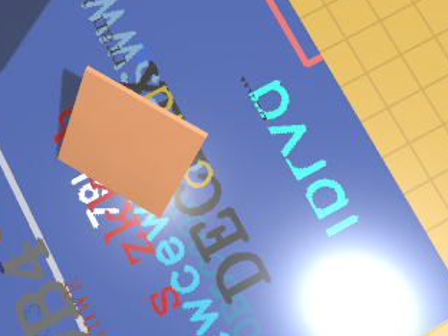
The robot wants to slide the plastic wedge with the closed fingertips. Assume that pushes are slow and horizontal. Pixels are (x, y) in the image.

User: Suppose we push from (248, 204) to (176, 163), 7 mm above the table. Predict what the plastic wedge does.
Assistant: It slides along with almost no turn.
